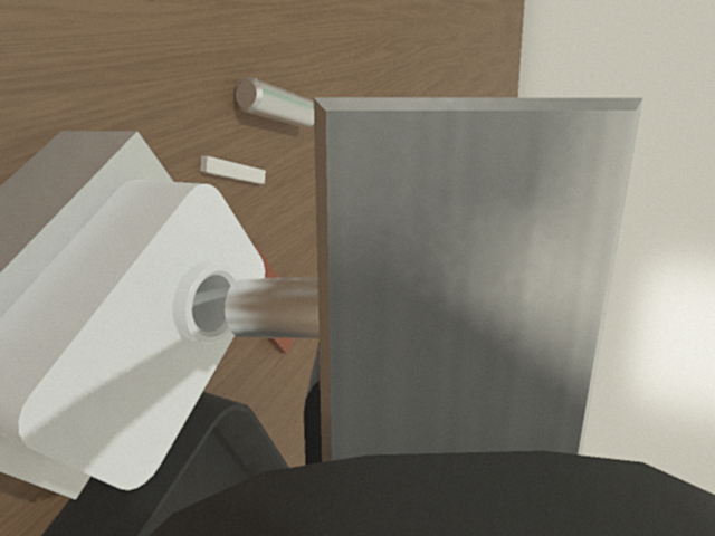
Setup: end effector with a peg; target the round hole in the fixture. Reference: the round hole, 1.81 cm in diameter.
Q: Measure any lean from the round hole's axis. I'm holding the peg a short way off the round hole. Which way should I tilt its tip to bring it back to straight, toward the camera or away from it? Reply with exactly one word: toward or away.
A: away

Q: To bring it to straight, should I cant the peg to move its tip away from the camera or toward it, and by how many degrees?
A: Tip away from the camera, 2°

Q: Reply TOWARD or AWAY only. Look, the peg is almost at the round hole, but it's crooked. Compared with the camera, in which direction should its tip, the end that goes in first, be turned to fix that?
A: AWAY

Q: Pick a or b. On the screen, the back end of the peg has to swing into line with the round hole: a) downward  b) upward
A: a

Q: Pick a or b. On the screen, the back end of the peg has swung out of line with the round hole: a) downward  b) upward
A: b
